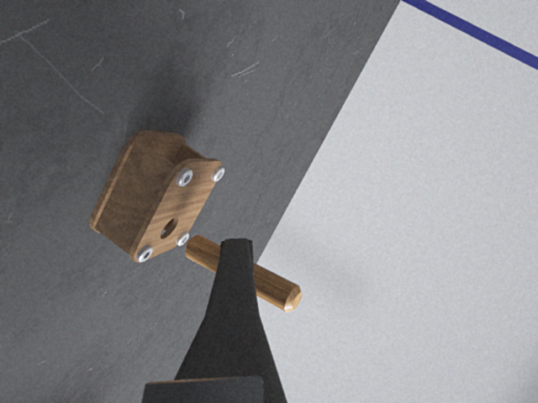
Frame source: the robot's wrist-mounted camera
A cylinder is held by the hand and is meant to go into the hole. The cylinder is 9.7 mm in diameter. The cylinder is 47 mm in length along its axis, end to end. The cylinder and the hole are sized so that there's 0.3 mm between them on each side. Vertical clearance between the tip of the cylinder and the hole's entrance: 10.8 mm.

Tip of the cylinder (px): (191, 244)
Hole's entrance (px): (169, 228)
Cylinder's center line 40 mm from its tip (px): (278, 291)
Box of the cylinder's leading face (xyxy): [185, 237, 196, 252]
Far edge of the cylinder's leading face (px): (195, 247)
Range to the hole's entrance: 15.5 cm
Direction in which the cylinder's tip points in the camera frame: [-0.82, -0.34, 0.46]
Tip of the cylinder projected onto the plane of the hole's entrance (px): (169, 229)
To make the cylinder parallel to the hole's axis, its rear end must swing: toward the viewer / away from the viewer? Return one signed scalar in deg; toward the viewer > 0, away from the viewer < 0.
-19
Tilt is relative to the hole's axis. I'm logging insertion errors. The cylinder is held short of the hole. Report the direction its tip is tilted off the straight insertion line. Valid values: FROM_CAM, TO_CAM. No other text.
FROM_CAM
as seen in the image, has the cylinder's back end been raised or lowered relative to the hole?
it's been raised.
